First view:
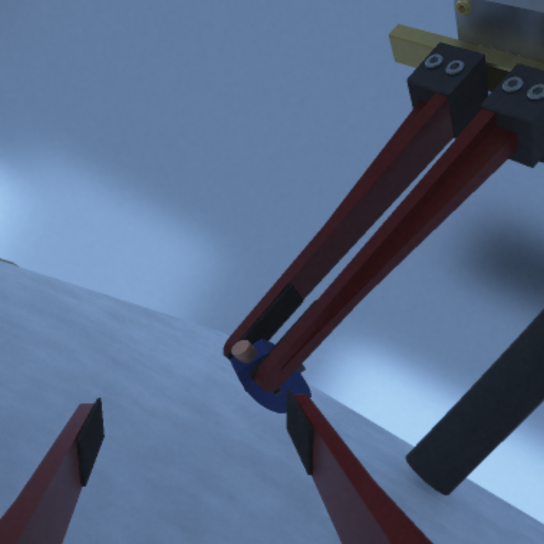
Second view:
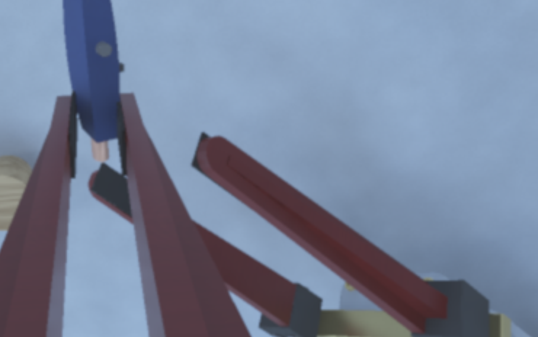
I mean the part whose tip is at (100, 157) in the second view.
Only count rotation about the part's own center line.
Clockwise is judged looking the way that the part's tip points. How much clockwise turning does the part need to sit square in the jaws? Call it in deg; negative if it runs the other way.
19.1
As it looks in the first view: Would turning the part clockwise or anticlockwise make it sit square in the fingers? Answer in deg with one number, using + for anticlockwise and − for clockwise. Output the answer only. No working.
19.1
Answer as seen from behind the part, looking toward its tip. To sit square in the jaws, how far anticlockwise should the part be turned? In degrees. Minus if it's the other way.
-19.1
